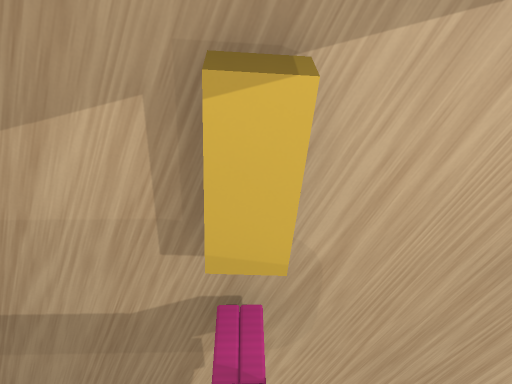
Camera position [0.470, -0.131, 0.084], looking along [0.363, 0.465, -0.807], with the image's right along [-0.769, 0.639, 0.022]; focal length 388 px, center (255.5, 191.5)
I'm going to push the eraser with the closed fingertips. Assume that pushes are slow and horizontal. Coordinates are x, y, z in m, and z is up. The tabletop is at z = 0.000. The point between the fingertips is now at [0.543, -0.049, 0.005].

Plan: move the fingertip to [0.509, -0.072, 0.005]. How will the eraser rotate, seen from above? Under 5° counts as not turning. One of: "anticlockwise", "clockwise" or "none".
anticlockwise
